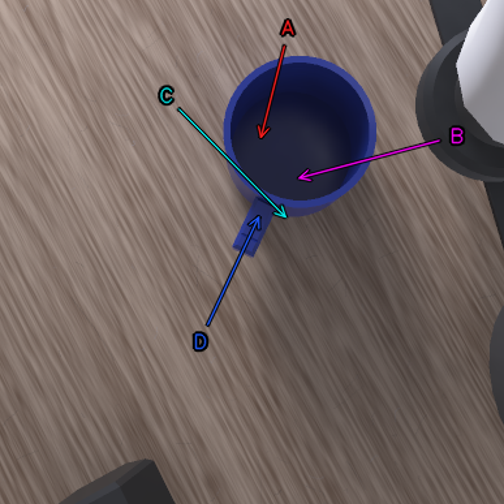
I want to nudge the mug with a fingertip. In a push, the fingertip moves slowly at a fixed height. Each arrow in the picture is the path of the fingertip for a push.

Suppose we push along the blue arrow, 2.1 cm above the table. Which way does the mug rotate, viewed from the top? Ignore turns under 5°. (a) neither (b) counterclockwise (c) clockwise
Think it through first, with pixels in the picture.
The push goes from (207, 325) to (258, 217).
In the picture, it goes mostly up.
The center of mass is at (289, 153). Projected to the push's height, it's at (288, 157).
The push's line passes through the center of mass.
Pushing up, through the center of mass, slides it with almost no turn.
Answer: a
